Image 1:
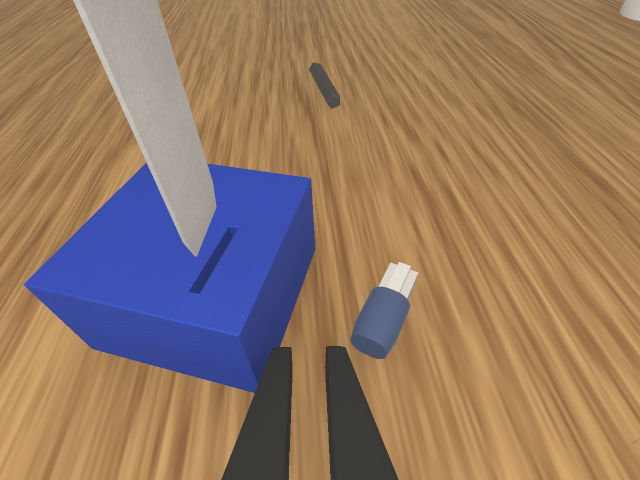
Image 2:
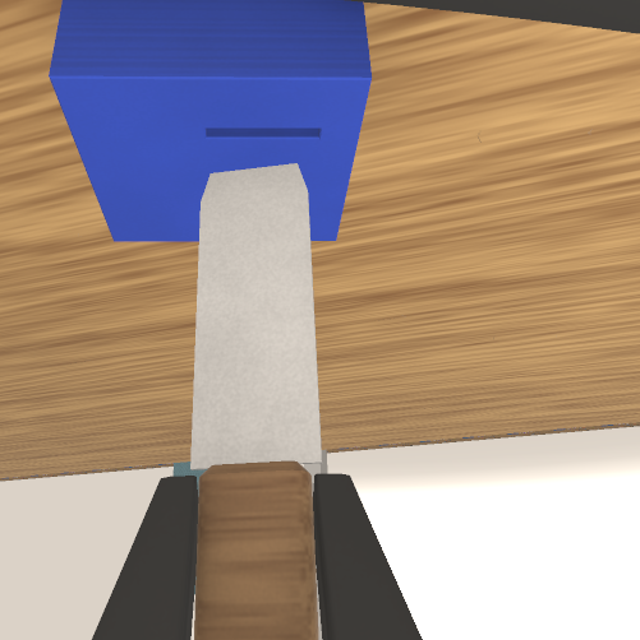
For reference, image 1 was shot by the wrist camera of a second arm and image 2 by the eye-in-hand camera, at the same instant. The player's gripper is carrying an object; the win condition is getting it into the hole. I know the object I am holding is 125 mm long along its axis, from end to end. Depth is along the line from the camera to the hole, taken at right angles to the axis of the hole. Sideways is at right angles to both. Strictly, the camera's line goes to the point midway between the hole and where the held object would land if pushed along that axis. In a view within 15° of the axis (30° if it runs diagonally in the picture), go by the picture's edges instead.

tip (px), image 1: (206, 230)
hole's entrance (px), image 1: (215, 256)
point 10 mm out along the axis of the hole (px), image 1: (206, 234)
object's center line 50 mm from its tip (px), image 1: (139, 47)
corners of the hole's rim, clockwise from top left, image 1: (228, 225), (237, 227), (199, 292), (188, 290)
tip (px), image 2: (253, 169)
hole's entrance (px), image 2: (262, 133)
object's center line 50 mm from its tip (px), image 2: (255, 375)
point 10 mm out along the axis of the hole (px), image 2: (263, 168)
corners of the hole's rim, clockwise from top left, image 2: (205, 129), (320, 129), (319, 138), (206, 138)
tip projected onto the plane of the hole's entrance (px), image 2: (253, 137)
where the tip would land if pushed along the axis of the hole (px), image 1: (214, 250)

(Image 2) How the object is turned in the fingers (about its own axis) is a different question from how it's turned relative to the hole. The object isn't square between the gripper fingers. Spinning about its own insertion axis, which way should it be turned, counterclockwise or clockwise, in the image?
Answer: clockwise

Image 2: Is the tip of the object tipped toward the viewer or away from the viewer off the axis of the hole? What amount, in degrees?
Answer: away, 0.3°

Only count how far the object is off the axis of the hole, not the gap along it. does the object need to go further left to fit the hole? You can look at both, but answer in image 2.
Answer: no

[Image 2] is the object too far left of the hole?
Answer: yes

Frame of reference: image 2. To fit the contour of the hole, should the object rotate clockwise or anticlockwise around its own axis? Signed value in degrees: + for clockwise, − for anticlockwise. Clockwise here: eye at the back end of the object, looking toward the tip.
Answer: 11.0

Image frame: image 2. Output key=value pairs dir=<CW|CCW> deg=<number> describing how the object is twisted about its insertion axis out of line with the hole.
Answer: dir=CCW deg=11.0

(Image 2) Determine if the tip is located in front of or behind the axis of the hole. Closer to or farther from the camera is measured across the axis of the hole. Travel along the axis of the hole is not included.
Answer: behind

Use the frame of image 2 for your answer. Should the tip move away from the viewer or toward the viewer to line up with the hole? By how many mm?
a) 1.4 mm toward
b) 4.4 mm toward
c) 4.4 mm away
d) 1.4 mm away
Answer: a

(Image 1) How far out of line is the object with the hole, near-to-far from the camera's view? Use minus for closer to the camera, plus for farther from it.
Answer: +2.6 mm

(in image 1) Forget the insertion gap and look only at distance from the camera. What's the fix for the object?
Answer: Move it toward the camera.
